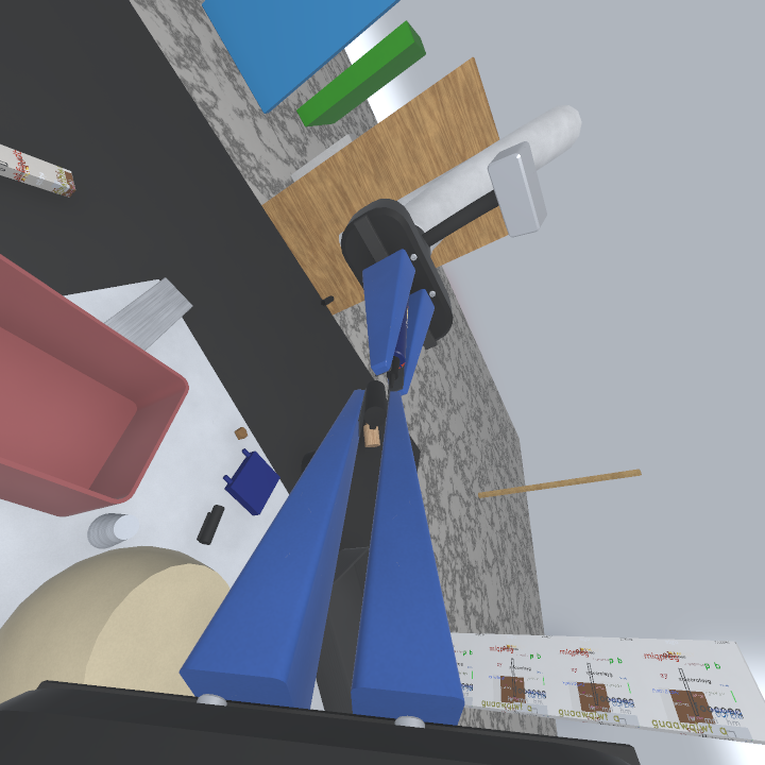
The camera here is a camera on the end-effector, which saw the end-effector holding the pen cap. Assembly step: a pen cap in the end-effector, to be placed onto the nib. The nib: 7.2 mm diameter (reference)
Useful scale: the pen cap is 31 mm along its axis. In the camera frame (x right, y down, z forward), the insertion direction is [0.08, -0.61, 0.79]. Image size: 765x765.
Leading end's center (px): (375, 389)
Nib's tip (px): (391, 386)
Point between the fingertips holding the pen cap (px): (377, 396)
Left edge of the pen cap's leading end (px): (366, 388)
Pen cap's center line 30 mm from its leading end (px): (375, 415)
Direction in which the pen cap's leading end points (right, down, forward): [-0.02, -0.37, 0.93]
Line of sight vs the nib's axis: 38.3 deg
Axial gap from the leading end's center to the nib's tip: 0.3 cm
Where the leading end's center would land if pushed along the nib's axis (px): (376, 385)
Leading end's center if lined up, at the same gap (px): (390, 390)

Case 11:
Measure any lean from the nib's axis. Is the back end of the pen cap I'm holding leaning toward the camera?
Yes.

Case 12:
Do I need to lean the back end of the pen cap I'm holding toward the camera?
No.

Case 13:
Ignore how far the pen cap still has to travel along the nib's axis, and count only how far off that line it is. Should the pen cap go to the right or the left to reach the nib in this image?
The right

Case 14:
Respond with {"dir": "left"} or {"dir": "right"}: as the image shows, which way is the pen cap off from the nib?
{"dir": "left"}

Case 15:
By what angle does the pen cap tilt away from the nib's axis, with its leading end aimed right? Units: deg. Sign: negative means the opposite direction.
-3.9

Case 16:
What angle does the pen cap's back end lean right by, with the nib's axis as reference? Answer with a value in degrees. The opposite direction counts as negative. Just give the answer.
3.9
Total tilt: 16.7 deg
